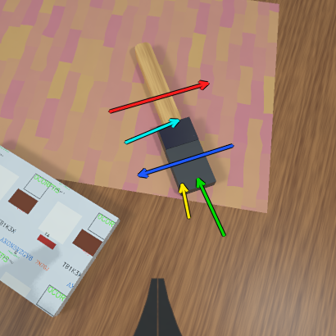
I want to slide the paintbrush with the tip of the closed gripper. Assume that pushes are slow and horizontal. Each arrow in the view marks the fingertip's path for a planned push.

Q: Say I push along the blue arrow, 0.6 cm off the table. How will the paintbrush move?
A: It slides, and turns clockwise by about 40° (seen from above).
